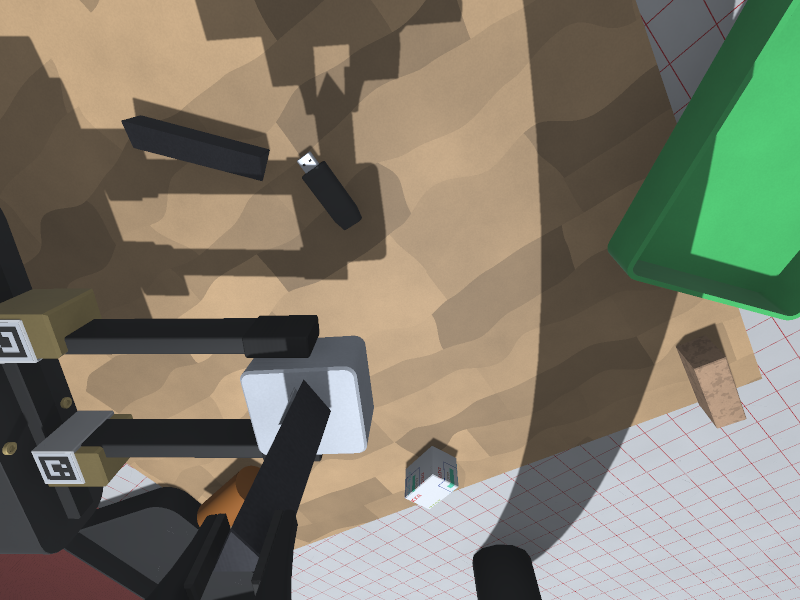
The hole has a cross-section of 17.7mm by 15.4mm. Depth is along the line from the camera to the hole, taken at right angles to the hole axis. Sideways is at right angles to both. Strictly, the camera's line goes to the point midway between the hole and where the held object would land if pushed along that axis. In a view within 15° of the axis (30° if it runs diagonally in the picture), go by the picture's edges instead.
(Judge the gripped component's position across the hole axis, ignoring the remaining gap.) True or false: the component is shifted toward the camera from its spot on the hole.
True
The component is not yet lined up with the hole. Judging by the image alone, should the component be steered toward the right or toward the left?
Toward the left
